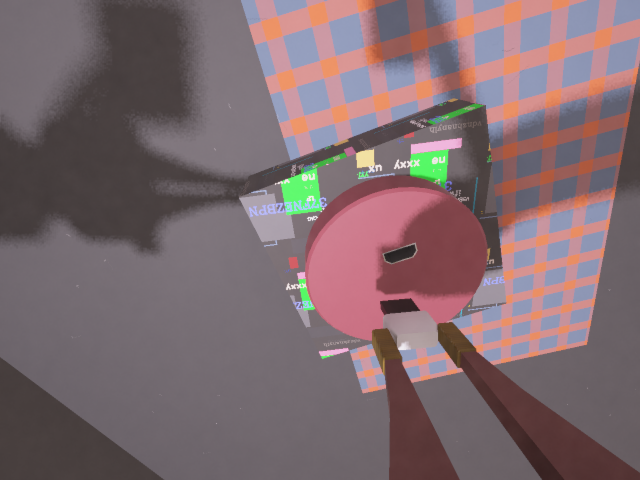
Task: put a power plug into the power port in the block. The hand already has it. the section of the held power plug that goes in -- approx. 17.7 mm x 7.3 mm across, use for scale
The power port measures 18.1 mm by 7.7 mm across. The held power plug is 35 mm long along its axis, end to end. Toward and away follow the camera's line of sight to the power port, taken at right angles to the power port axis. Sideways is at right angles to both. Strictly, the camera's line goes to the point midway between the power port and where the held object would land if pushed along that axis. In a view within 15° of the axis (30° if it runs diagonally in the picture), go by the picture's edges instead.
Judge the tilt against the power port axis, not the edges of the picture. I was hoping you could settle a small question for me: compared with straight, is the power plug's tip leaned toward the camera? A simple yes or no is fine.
No
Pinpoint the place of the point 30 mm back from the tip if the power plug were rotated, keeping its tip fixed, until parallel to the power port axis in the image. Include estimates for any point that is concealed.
(411, 345)
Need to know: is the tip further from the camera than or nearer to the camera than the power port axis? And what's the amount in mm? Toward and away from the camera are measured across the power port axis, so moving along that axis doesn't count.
further, 20.0 mm
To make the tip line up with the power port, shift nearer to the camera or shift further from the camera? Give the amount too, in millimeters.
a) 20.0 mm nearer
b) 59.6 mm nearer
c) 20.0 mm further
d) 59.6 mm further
a
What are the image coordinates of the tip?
(395, 305)
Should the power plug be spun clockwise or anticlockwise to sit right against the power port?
anticlockwise
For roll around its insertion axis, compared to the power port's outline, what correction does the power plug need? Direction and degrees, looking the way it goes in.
Counterclockwise 17°
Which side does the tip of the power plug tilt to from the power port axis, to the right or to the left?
left
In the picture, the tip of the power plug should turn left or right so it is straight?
right
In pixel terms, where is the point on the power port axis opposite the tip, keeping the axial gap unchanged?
(408, 268)
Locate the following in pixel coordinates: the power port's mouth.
(400, 254)
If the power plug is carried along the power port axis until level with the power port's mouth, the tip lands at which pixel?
(389, 289)
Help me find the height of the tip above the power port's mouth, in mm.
15.0 mm
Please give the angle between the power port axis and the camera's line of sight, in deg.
35°
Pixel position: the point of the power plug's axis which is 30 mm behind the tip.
(413, 334)
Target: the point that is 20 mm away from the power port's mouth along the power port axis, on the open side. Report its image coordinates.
(411, 274)
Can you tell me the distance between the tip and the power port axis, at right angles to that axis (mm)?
24.6 mm
